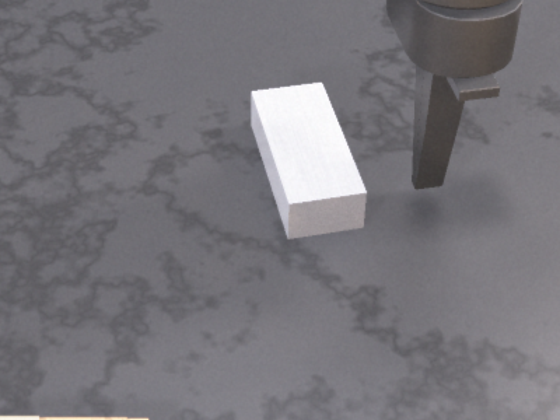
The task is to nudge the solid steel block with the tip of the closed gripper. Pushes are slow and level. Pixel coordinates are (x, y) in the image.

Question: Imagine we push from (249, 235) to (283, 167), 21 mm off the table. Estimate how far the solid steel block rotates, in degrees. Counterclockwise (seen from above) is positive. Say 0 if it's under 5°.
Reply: 11
